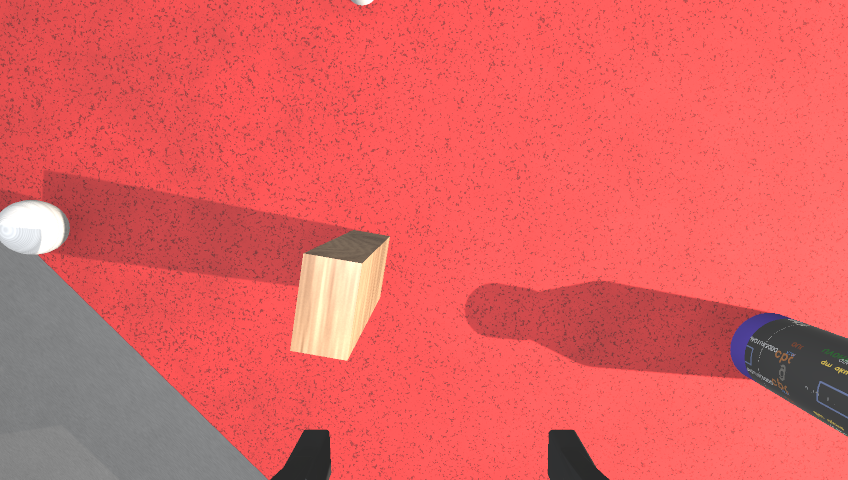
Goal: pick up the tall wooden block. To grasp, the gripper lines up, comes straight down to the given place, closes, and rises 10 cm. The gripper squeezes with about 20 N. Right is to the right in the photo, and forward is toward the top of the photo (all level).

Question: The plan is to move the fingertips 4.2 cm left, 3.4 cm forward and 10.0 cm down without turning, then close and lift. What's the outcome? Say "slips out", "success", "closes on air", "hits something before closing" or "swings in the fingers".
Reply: success
